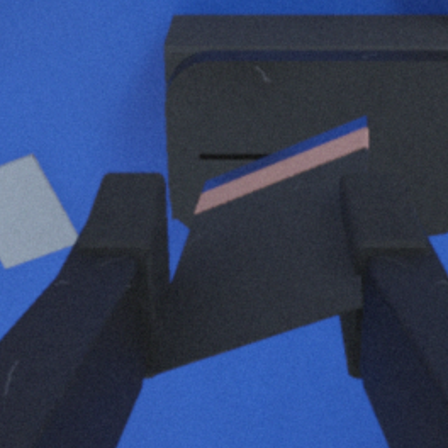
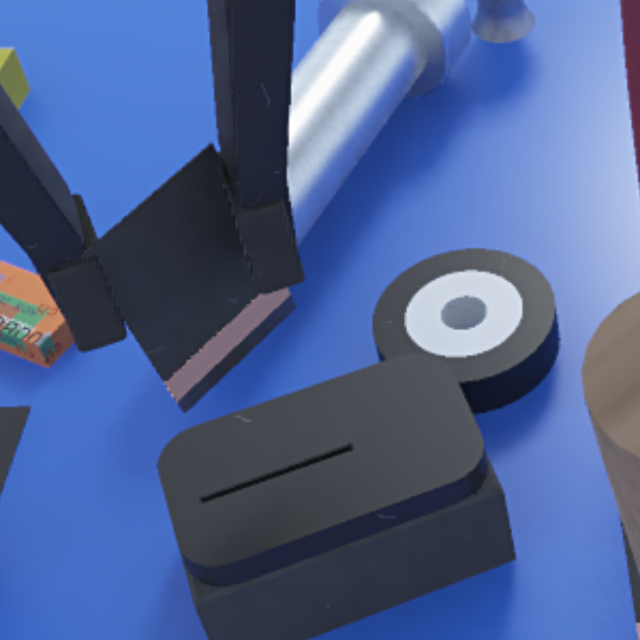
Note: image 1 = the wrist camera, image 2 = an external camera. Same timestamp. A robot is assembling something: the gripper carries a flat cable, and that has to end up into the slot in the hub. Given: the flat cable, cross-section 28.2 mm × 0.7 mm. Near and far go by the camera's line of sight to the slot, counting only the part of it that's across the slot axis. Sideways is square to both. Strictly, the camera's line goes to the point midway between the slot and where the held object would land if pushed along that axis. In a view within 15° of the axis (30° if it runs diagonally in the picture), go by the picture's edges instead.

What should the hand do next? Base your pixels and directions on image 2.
Swing the flat cable's rear end 7° to the right and 4° further from the camera, pivoting on its tip. Turn it 28° clockwise, as seen from its rear end. Move the flat cable 10.6 mm nearer to the camera. Then push it straight in.
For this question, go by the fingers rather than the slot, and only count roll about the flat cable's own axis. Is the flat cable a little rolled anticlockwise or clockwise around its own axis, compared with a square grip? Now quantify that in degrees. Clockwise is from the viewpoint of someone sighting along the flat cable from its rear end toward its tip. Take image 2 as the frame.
anticlockwise, 28°
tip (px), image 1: [284, 151]
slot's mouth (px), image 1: [278, 157]
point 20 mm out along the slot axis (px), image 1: [281, 207]
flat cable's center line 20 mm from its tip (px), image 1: [270, 219]
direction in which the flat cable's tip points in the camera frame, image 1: [0.13, -0.50, 0.86]
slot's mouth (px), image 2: [277, 473]
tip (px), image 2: [240, 358]
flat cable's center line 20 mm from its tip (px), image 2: [203, 293]
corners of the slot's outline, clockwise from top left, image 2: [200, 497], [350, 444], [352, 449], [202, 502]
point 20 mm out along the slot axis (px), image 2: [254, 404]
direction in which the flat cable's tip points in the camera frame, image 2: [0.12, 0.64, 0.76]
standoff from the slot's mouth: 21.4 mm
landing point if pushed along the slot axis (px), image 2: [265, 432]
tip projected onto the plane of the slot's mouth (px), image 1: [280, 103]
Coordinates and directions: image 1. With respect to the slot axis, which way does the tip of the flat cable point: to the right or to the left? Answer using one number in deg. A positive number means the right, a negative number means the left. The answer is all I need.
8
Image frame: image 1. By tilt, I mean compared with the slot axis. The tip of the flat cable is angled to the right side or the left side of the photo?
It is angled to the right side.
